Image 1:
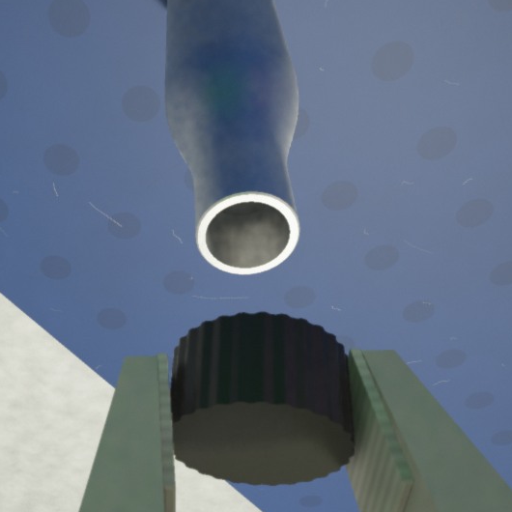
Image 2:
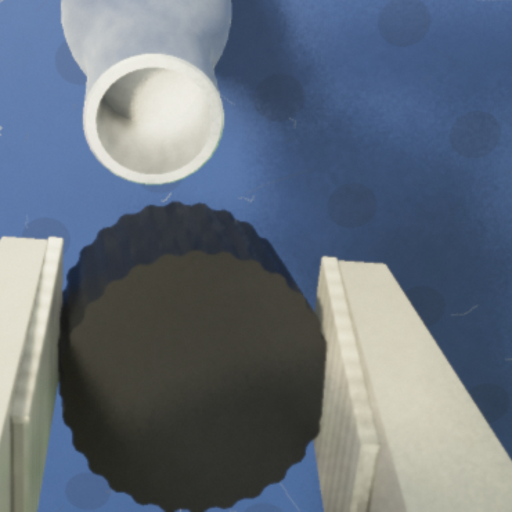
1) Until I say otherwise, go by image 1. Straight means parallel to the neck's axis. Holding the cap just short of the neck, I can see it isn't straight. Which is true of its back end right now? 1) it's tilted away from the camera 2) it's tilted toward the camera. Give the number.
1

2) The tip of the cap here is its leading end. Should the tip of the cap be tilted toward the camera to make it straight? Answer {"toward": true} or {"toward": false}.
{"toward": false}

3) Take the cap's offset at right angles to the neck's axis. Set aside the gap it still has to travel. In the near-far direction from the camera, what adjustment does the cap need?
Move it farther from the camera.

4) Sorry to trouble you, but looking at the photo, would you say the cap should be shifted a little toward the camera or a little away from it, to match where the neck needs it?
away

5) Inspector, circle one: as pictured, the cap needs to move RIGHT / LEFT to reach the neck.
Right

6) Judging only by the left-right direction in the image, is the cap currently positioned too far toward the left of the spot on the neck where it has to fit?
Yes

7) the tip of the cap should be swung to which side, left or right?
left

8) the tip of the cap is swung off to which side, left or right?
right

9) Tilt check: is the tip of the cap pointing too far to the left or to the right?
right
